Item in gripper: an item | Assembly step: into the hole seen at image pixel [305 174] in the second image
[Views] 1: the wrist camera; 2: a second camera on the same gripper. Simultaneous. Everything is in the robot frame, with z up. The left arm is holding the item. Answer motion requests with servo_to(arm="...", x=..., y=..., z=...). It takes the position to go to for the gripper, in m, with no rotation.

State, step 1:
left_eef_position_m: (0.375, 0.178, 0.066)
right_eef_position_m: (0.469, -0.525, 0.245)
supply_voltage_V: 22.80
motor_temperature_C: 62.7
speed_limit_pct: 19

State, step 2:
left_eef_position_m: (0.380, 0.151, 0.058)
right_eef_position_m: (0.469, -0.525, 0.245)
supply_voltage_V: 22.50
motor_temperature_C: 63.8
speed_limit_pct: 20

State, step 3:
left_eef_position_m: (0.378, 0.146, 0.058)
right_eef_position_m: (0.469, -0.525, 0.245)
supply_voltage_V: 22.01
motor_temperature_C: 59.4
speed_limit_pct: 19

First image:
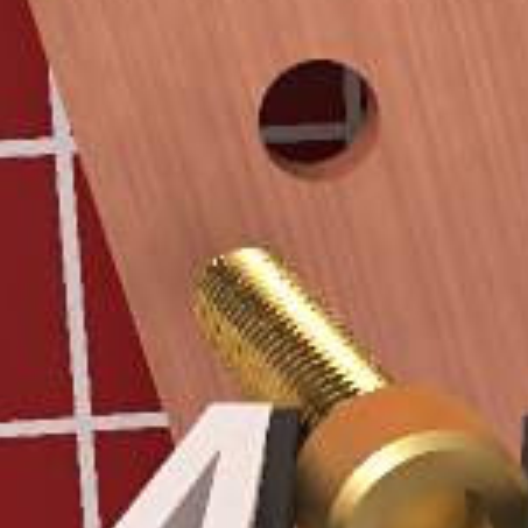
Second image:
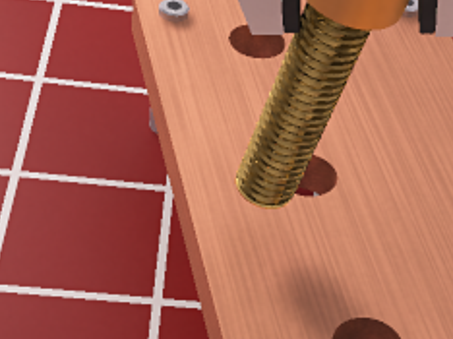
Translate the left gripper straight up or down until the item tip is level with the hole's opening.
servo_to(arm="left", x=0.378, y=0.146, z=0.051)
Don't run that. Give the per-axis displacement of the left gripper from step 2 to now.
(-0.002, -0.005, 0.000)
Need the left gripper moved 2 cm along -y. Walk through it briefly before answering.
Now at (0.378, 0.146, 0.058)
Move by (0.000, -0.020, 0.000)
x: 0.378 + 0.000 = 0.378
y: 0.146 - 0.020 = 0.126
z: 0.058 + 0.000 = 0.058
So: servo_to(arm="left", x=0.378, y=0.126, z=0.058)
